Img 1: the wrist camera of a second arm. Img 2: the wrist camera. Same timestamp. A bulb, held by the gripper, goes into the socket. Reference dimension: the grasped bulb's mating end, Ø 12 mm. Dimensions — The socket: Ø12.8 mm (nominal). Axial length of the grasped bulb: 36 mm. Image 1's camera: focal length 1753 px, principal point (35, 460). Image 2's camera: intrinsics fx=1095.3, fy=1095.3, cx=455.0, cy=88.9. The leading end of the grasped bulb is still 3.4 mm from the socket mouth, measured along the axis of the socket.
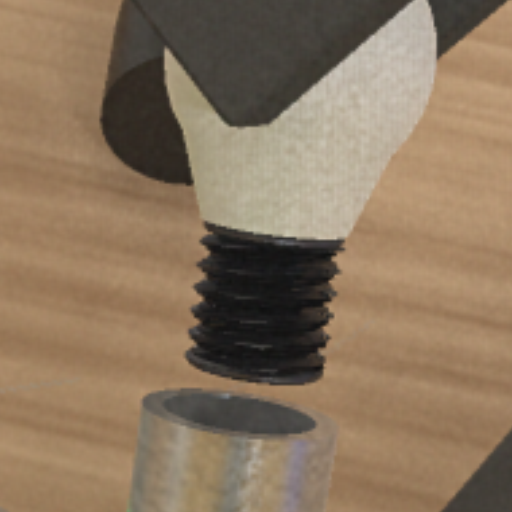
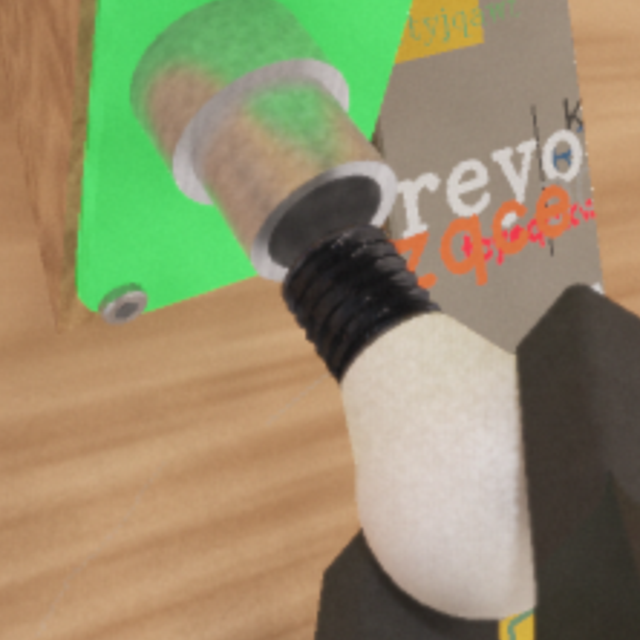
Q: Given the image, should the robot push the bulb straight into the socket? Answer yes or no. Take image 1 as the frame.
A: No. Move the bulb 0.6 mm to the left and 2.1 mm toward the viewer. Then guide it straight in.
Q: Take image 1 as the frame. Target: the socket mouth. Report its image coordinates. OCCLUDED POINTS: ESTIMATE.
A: (239, 413)
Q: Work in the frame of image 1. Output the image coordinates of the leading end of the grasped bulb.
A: (253, 369)
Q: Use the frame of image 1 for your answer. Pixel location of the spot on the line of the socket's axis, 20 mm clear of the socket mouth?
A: (275, 171)
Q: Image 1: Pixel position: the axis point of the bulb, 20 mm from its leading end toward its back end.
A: (289, 126)
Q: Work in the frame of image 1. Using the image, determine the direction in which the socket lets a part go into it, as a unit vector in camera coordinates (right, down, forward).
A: [-0.11, 0.96, 0.27]
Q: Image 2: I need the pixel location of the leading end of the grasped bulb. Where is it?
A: (332, 263)
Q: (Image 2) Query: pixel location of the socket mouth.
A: (326, 222)
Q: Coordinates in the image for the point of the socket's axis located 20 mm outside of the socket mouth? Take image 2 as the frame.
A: (438, 381)
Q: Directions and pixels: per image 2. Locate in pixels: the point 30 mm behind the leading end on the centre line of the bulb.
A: (513, 525)
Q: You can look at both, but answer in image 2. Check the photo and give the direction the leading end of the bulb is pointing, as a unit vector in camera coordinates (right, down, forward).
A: [-0.56, -0.64, 0.53]
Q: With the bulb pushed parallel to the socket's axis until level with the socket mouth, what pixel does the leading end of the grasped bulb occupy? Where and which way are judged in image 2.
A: (315, 238)
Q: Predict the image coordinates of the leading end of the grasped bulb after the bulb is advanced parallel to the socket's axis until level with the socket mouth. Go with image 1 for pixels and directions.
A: (247, 408)
